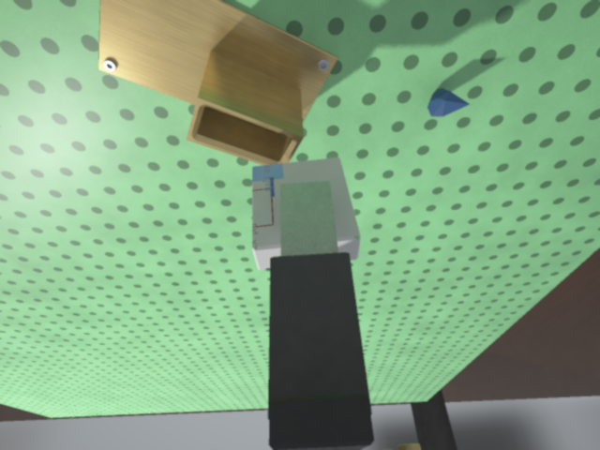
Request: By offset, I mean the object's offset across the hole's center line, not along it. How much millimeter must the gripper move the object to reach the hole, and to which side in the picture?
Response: 24 mm to the left
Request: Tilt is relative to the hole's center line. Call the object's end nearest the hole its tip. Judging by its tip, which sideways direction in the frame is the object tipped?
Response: Left
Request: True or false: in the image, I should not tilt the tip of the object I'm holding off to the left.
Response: True
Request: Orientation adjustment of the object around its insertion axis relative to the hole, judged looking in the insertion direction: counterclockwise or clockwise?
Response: clockwise
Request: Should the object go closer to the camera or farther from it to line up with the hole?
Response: Closer
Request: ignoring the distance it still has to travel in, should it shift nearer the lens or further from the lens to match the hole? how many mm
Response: nearer the lens, 11 mm
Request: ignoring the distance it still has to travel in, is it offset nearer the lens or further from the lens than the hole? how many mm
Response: further from the lens, 11 mm
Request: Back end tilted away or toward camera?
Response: toward
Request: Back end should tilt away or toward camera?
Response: away
